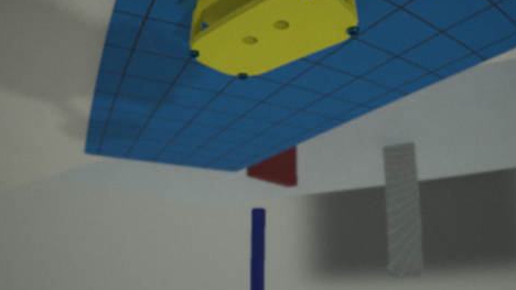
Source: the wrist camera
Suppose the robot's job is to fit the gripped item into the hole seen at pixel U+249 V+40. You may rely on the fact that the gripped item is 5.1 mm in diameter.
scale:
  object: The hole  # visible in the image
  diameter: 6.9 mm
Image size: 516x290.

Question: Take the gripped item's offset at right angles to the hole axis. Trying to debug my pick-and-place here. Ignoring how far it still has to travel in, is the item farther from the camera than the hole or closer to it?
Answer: Closer
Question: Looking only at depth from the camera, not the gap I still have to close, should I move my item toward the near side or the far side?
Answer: Toward the far side.
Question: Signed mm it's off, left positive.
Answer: -4.4 mm
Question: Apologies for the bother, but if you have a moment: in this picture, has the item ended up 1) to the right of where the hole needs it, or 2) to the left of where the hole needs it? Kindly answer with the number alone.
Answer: 1
